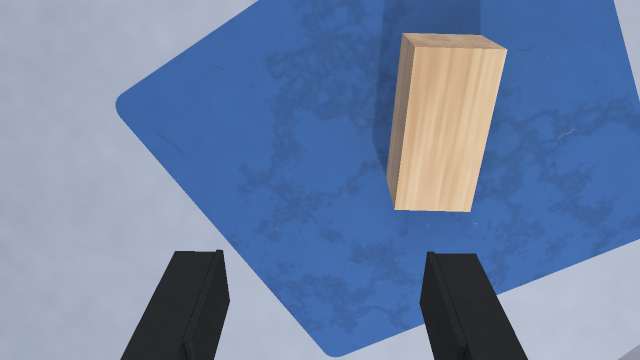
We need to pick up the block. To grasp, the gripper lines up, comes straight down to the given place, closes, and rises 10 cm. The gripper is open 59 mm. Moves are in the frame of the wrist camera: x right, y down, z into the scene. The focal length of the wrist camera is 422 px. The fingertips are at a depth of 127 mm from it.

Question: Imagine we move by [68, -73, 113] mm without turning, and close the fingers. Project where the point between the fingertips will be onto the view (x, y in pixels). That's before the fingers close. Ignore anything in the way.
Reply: [441, 102]

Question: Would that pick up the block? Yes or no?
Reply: Yes
